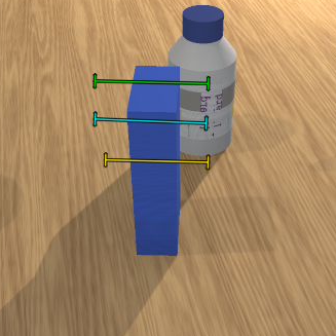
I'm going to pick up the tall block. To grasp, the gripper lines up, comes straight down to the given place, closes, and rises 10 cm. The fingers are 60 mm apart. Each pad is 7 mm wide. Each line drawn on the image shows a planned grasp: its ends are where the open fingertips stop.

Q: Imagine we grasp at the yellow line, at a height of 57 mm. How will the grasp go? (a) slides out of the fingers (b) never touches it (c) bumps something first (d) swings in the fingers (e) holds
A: e
